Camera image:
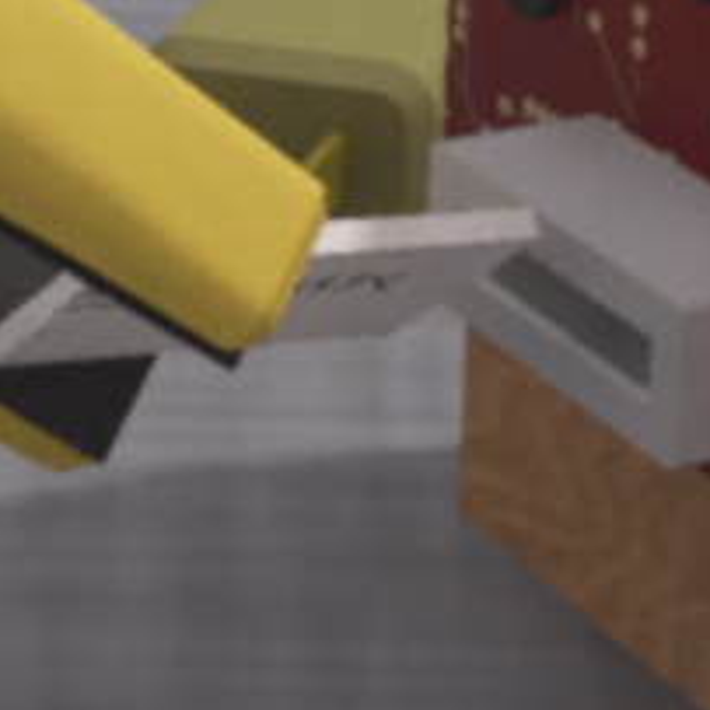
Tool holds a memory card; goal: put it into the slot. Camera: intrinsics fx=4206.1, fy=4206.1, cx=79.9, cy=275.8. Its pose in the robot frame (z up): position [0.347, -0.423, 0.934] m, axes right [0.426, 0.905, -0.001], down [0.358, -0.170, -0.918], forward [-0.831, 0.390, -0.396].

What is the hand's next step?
Tilt the memory card's tail end 6.0 deg toward the bottom of the picture, pivoting on its leading end. Roll it 38.0 deg clockwise, as seen from its tail end. Shift the memory card 3.0 mm toward the bottom of the picture and 2.7 mm nearer to the camera. Then guide it straight in.

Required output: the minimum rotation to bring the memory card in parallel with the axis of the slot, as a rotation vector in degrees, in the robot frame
[5, 0, 3]

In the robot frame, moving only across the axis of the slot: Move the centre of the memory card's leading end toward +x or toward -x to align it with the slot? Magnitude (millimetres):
+x, 3.7 mm

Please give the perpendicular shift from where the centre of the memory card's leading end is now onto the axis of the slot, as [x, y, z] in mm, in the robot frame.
[3.7, 0.0, -1.5]

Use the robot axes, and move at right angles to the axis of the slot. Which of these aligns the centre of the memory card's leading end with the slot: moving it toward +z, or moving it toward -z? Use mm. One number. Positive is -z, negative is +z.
1.5

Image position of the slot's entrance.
(547, 300)

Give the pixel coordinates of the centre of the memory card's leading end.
(462, 273)

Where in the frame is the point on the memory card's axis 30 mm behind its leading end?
(71, 302)

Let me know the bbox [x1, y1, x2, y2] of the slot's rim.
[454, 210, 647, 395]

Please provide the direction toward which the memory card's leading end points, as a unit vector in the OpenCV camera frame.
[0.92, -0.07, 0.38]

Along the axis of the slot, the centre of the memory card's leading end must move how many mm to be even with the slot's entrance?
4.8 mm

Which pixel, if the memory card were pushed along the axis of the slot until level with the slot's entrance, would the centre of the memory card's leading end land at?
(521, 261)
